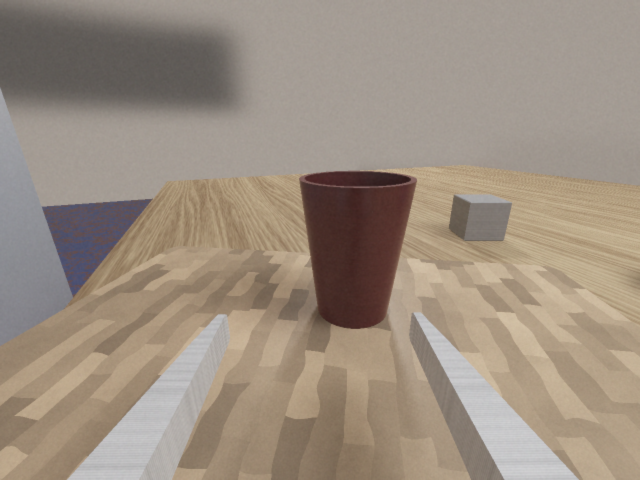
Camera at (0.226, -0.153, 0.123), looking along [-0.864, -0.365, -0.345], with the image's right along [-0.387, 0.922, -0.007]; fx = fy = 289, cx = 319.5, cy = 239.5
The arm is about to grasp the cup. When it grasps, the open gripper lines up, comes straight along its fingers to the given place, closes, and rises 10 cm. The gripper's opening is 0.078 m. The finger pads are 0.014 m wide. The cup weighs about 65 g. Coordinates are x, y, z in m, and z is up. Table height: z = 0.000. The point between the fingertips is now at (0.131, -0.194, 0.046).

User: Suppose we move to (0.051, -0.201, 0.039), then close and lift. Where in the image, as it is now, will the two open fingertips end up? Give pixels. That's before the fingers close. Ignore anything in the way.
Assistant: (298, 265) and (412, 264)

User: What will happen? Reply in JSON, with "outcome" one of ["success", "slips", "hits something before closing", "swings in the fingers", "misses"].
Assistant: {"outcome": "success"}
